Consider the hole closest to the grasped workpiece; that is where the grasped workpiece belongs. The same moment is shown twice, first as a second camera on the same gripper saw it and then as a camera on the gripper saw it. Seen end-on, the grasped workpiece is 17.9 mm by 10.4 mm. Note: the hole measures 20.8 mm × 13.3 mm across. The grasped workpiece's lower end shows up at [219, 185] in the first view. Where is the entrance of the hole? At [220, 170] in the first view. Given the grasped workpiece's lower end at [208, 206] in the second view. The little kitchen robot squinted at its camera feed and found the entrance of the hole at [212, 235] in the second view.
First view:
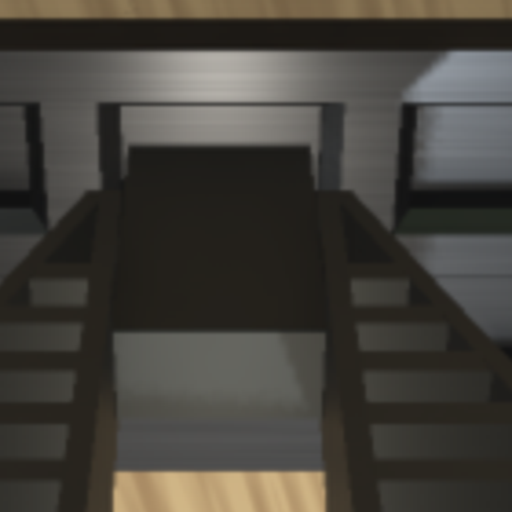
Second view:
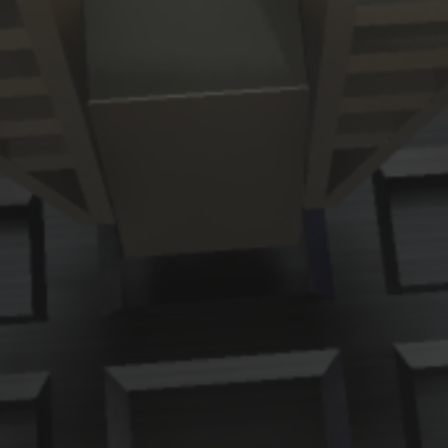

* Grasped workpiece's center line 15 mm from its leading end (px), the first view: [219, 291]
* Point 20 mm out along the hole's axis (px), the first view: [220, 310]
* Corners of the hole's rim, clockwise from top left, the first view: [116, 118], [324, 118], [320, 221], [121, 221]
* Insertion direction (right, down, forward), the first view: [0.00, -0.49, 0.87]
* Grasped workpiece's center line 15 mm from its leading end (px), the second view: [201, 117]
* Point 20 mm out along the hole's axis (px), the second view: [202, 120]
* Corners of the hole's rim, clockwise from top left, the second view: [112, 187], [302, 173], [314, 284], [119, 299]
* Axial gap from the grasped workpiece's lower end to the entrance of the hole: 3.8 mm
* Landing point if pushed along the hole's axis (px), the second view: [210, 225]
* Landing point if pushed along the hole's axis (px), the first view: [219, 162]
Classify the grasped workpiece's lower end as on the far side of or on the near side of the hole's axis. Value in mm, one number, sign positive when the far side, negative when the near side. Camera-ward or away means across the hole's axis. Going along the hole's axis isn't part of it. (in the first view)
-1.1
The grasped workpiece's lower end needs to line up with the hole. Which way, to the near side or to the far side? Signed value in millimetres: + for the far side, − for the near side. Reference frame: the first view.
+1.1
